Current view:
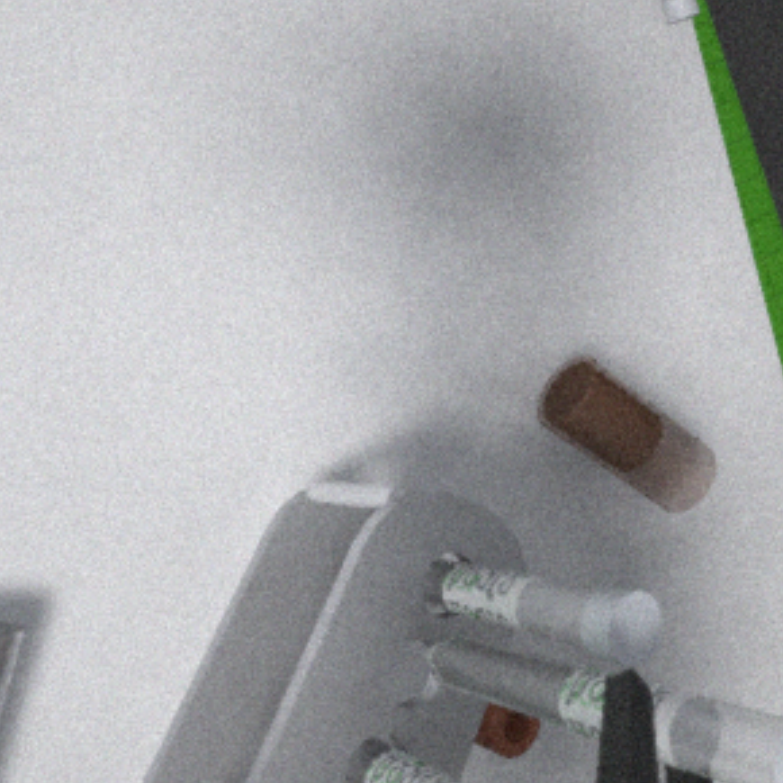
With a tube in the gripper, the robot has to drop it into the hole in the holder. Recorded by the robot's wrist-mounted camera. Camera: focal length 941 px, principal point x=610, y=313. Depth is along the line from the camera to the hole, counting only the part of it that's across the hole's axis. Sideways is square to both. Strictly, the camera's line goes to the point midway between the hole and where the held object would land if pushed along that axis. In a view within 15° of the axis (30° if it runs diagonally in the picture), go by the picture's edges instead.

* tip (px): x=432, y=654
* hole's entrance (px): x=414, y=674
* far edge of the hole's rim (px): x=440, y=683
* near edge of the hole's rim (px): x=388, y=664
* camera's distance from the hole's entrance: 20.6 cm
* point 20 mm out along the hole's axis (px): x=467, y=695
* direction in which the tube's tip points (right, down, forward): [-0.61, 0.14, 0.78]
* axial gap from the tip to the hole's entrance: 0.2 mm
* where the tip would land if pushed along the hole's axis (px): x=431, y=654
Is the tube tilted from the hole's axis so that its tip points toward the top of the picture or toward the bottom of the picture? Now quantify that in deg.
down, 1°
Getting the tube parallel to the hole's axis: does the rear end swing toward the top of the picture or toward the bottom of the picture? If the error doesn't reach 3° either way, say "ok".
ok
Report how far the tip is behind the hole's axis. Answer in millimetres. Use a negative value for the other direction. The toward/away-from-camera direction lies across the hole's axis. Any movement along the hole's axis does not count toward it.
1.9
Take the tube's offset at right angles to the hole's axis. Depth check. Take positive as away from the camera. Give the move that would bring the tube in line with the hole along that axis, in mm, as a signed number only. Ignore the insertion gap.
-1.9
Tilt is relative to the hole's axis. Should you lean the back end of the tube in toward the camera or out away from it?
away
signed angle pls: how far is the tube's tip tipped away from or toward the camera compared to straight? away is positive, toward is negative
+3°
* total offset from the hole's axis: 5.0 mm
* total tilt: 3°
